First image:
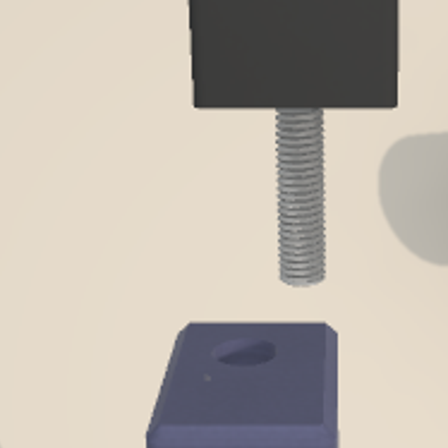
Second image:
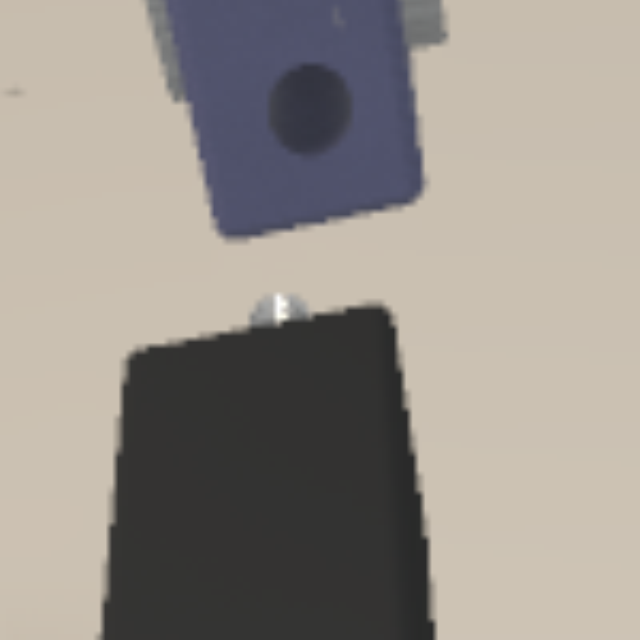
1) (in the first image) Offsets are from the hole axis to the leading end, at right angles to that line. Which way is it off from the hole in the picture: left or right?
Right
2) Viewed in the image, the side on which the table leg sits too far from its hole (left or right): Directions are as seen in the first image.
Right
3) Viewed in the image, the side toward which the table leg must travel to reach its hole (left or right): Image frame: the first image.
Left
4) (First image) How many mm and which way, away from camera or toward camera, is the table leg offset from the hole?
16.1 mm away from the camera.
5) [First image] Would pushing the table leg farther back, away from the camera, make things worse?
Yes
